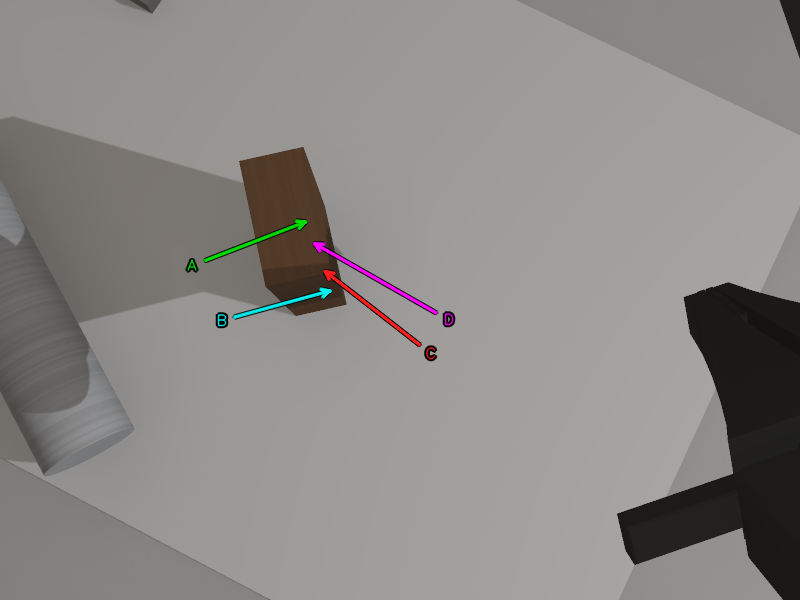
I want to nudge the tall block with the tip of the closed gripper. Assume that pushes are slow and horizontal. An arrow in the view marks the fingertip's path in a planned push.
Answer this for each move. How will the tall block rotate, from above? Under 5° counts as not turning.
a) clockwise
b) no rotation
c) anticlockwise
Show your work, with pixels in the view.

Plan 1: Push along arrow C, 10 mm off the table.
Center of mass: (299, 241)
Path: (419, 344) to (325, 271)
The line of the push goes through the center of mass.
The fingertip meets that side 51° from head-on, so it slides along it, and the force ends up left of the center of mass.
That turns it clockwise.
Answer: a
